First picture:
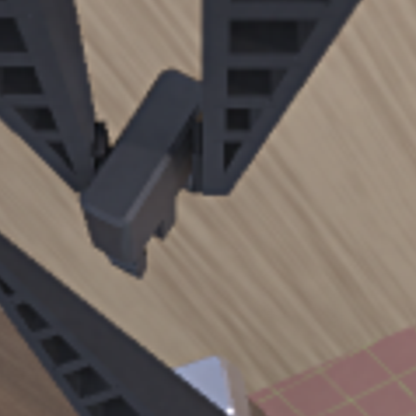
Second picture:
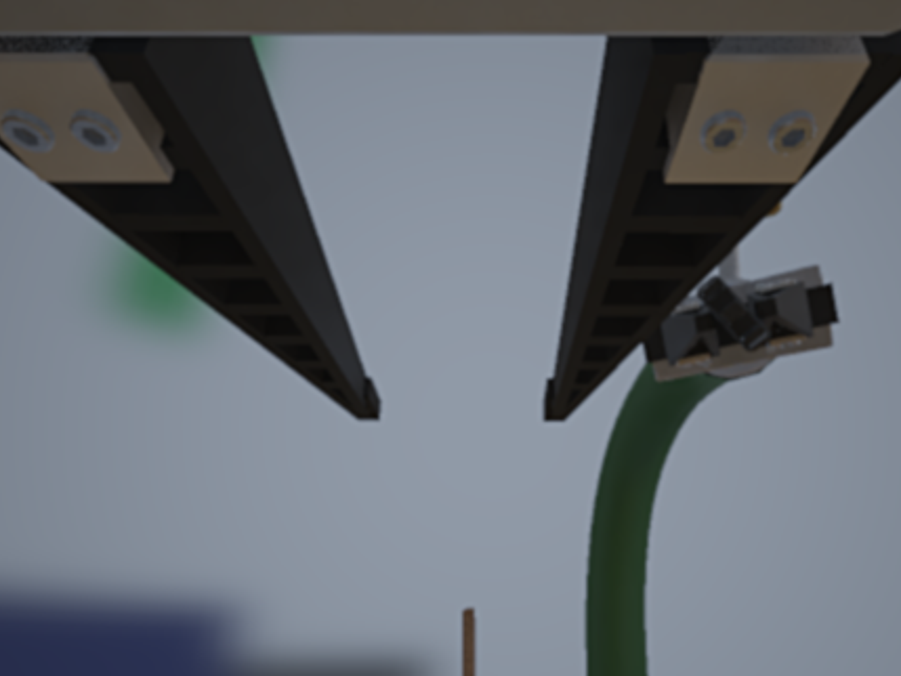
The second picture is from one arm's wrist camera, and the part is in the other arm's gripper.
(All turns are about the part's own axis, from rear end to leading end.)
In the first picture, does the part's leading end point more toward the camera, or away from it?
Away

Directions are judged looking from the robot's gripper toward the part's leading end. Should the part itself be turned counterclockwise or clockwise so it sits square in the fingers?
Counterclockwise

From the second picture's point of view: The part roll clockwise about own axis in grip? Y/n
No

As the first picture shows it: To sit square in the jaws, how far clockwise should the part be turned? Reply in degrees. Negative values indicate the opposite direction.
-29

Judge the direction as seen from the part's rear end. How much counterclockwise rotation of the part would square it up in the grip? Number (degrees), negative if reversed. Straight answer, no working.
29
